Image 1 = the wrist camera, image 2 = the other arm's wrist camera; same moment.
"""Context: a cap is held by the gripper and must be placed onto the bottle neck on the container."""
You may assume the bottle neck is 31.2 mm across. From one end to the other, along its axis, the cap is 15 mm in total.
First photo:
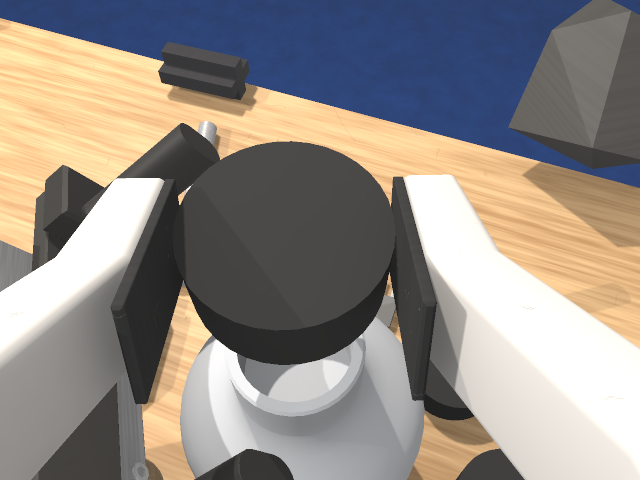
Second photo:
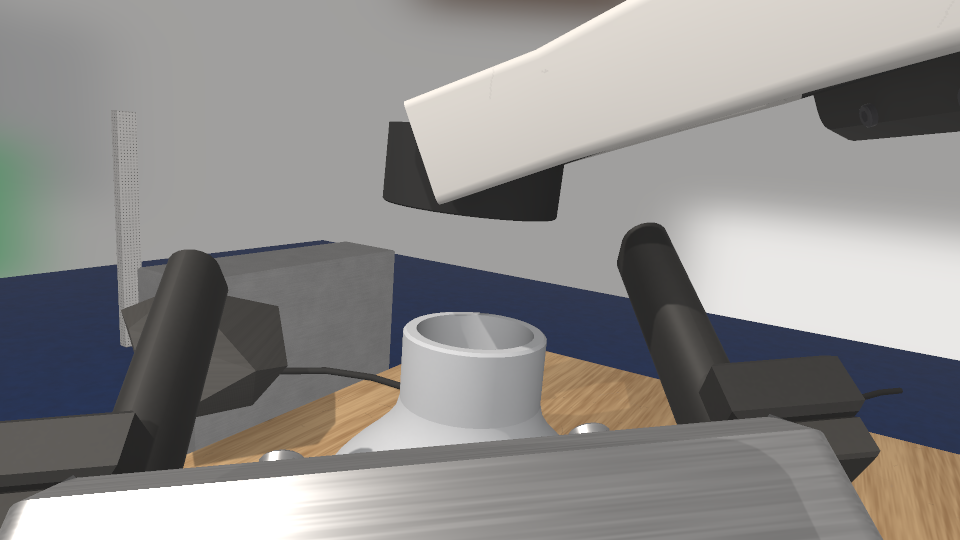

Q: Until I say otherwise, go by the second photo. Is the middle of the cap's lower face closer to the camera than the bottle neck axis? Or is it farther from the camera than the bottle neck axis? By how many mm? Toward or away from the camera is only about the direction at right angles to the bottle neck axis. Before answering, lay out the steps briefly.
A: The second photo: lower end at (470, 208), bottle neck at (475, 330)
The first photo: lower end at (288, 271), bottle neck at (294, 344)
Let g be the gap along the axis, d the offset away from the second photo's camera, and s the offset to the right in the second photo
s ≈ -3.1 mm
In the second photo it looks 25.4 mm out along the axis: 0.96 g + 0.29 d = 25.4
In the first photo it looks 0.5 mm across the axis (right is positive): 1.0 d + 0.02 s = 0.5
Solving: g = 26.3 mm, d = 0.6 mm
Answer: Farther, 0.6 mm
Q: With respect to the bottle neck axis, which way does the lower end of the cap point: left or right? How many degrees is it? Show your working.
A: Lower end at (470, 208)
10 mm back along its center line: (475, 159)
If it were straight, that would be at (473, 159)
The difference has a component of 2.0 px right
At about 4.84 px/mm, that's 2.0 / 4.84 = 0.4 mm
Its upper end leans asin(0.4 / 10) = 2° that way, so its lower end points left
Answer: Left, 2°
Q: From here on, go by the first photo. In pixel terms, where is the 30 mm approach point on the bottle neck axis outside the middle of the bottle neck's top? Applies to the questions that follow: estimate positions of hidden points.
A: (286, 276)
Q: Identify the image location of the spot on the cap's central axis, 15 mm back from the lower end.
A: (284, 228)
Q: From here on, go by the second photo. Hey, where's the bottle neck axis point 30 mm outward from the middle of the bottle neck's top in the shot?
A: (486, 191)
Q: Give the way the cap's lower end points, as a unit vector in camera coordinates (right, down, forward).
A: [-0.12, 0.98, 0.19]
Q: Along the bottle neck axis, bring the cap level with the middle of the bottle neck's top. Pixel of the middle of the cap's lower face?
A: (461, 328)
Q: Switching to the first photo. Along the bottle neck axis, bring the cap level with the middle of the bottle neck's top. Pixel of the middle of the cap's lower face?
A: (295, 331)
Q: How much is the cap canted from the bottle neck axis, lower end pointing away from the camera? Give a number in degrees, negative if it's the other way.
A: +2
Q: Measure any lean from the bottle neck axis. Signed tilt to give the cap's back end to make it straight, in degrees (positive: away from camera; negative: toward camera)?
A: +2°
